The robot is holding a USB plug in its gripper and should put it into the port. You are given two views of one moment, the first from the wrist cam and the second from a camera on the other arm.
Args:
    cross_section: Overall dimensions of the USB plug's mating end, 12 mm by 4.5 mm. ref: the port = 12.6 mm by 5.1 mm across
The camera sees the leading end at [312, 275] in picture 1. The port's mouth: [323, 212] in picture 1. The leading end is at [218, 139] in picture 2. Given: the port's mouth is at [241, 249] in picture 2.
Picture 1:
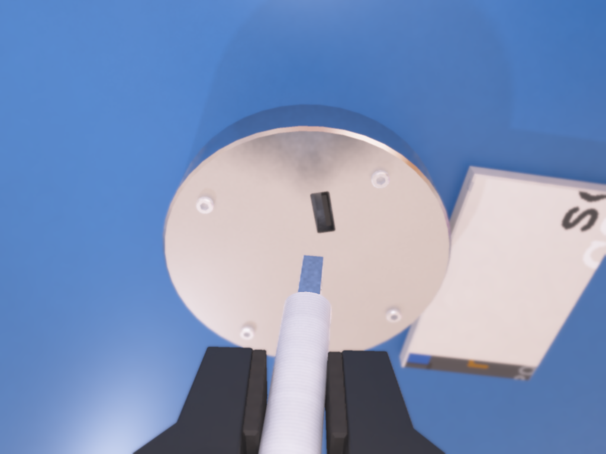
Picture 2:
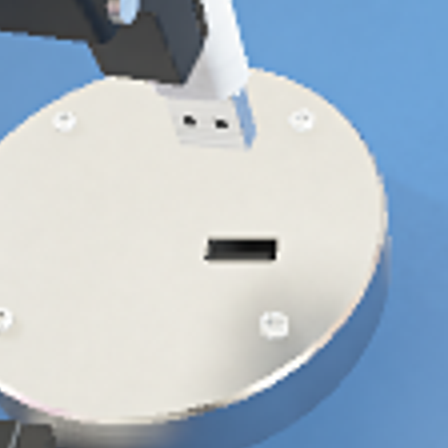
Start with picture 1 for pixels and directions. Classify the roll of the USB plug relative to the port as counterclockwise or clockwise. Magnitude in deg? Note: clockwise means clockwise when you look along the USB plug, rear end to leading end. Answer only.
11.4 deg clockwise

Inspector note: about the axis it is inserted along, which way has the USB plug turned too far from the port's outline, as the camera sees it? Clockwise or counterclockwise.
clockwise

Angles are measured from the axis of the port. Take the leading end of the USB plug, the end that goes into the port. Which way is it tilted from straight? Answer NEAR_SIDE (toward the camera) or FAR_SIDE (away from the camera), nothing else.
NEAR_SIDE

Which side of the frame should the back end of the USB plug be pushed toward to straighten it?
Right
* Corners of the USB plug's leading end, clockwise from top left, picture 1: [303, 254], [324, 255], [321, 295], [301, 293]
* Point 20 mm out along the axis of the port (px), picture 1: [325, 258]
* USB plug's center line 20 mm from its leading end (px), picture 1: [303, 348]
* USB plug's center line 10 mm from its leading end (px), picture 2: [204, 91]
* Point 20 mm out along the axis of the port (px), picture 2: [222, 175]
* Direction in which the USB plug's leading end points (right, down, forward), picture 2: [0.16, 0.73, 0.67]
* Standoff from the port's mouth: 25.4 mm
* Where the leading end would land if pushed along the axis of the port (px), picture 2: [243, 235]
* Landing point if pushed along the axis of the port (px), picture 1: [312, 214]

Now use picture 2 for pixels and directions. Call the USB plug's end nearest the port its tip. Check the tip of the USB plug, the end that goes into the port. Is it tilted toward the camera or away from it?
Toward the camera
